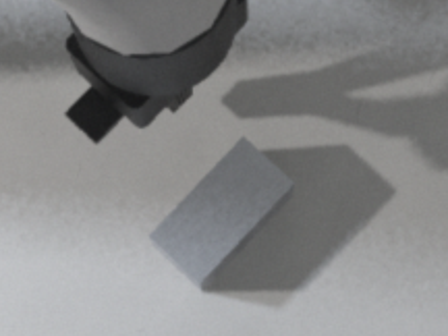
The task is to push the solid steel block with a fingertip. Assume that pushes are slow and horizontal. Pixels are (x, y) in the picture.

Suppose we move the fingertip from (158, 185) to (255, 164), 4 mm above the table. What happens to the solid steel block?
It slides, and turns clockwise by about 20° (seen from above).

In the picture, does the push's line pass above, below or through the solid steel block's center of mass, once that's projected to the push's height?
Above it

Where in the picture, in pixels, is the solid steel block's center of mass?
(222, 215)

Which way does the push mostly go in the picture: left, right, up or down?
right
